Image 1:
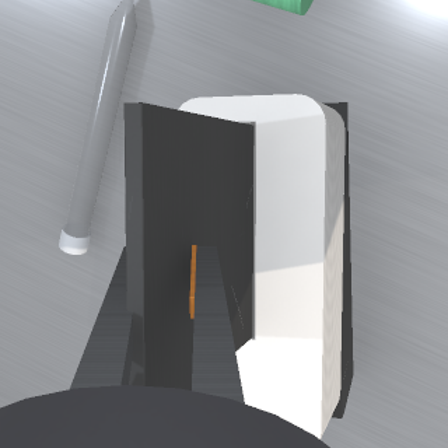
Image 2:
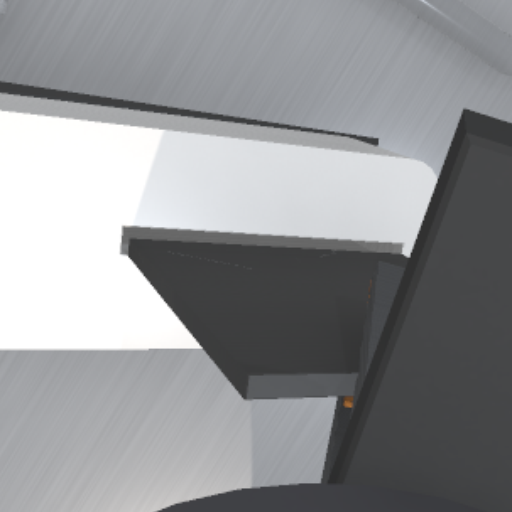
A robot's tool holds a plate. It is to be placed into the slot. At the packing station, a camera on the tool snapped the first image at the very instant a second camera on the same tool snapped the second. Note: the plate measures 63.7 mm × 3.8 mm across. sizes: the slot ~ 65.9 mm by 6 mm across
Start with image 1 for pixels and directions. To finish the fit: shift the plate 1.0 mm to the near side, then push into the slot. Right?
Not yet. That move goes the wrong way. Shift the plate 1.0 mm to the far side. Then slide it straight in.
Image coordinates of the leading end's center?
(247, 232)
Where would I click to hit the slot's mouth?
(245, 232)
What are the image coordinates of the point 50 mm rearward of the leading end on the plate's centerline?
(187, 252)
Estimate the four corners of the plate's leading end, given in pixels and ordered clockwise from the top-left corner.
(241, 125), (254, 125), (252, 337), (240, 336)
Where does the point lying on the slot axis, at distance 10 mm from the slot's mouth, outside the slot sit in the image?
(235, 235)
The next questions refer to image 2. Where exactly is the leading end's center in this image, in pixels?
(274, 254)
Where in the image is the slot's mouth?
(273, 248)
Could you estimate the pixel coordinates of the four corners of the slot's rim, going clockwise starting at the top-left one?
(123, 226), (403, 243), (399, 267), (120, 254)
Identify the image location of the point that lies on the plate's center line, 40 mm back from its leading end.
(346, 306)
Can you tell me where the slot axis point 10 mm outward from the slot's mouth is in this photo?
(288, 259)
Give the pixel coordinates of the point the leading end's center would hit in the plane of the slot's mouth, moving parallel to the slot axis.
(272, 253)
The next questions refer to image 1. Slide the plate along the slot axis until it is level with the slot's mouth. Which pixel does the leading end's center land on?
(248, 232)
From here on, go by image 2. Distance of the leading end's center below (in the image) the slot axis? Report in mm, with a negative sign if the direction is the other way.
1.0
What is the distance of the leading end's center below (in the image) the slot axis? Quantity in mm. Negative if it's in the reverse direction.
1.0
